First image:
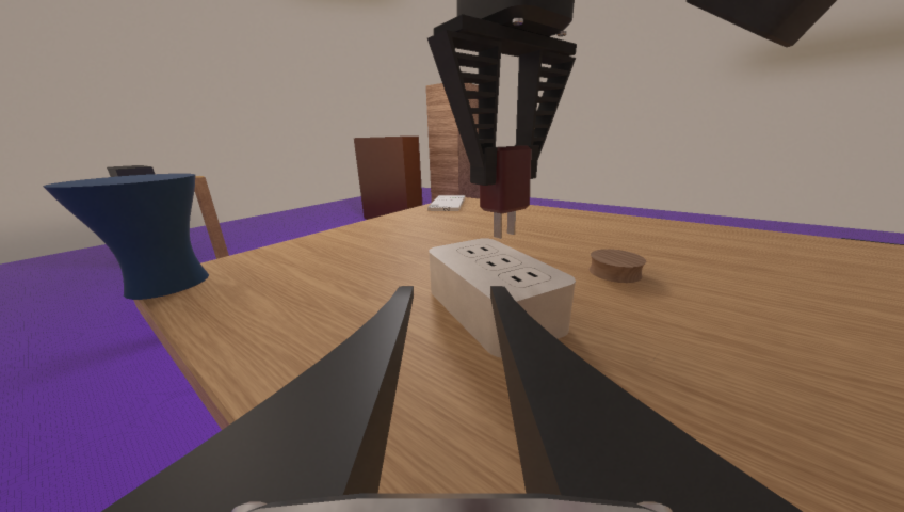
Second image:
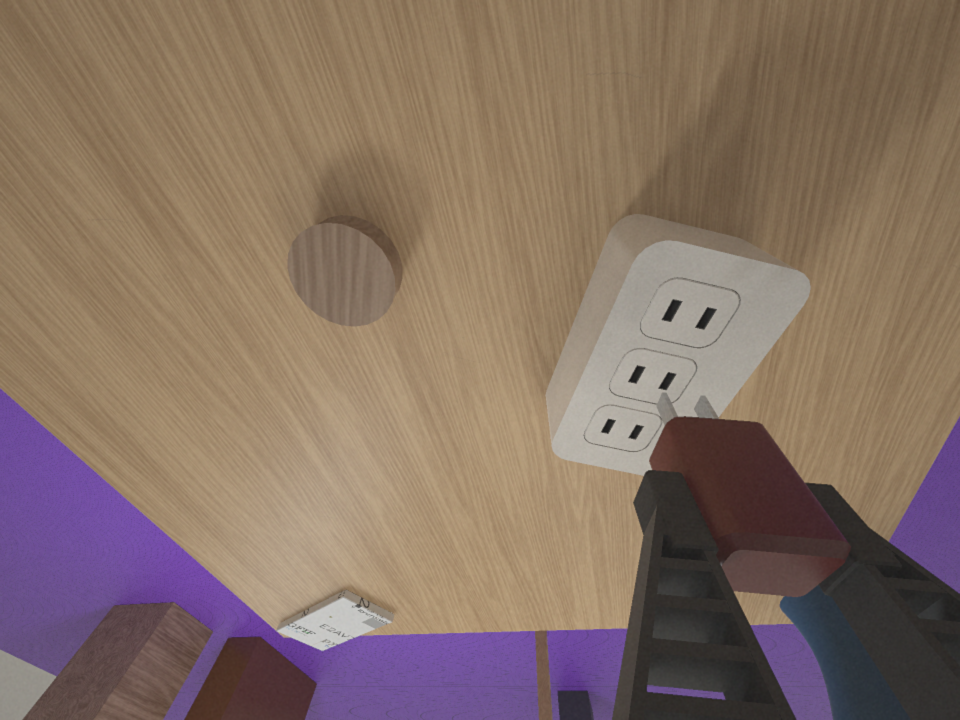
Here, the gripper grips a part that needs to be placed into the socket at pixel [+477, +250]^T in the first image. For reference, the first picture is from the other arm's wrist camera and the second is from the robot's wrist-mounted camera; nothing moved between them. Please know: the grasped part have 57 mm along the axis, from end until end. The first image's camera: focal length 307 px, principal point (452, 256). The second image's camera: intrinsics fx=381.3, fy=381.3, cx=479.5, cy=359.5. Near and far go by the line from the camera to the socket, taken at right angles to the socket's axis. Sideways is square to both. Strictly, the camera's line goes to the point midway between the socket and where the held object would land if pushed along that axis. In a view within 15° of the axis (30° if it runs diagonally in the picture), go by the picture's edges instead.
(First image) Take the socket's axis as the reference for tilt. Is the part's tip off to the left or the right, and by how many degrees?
The right, 2°
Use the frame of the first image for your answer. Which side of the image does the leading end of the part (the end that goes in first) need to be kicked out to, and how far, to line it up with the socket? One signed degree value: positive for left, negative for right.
2°
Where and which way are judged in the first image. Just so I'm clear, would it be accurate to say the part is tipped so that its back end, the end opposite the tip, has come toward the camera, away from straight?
No
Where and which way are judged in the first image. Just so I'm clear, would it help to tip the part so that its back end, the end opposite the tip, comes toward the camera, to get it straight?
Yes
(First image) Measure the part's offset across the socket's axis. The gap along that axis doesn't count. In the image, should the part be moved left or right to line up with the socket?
Left
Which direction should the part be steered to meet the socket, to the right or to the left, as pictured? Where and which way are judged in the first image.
It should be steered to the left.
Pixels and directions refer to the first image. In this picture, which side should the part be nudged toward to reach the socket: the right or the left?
It should be nudged toward the left.
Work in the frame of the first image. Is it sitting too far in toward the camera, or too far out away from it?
Too far in toward the camera
